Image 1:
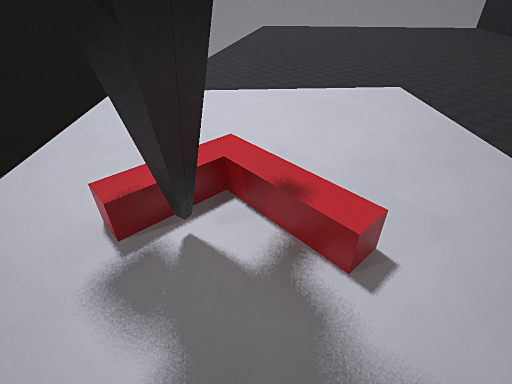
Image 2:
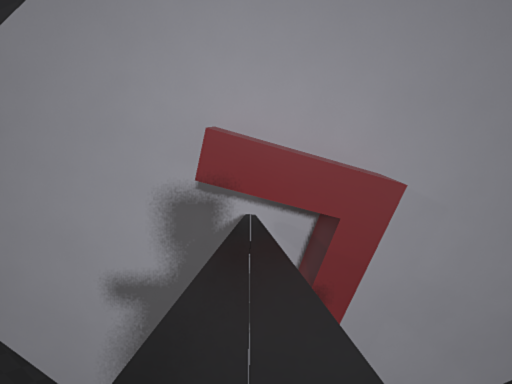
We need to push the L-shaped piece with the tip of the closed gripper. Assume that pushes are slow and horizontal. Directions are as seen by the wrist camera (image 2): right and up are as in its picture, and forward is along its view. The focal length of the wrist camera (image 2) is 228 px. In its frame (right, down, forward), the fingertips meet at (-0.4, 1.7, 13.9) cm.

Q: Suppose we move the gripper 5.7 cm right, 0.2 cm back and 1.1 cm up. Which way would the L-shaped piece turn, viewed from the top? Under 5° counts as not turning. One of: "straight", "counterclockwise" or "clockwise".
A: clockwise
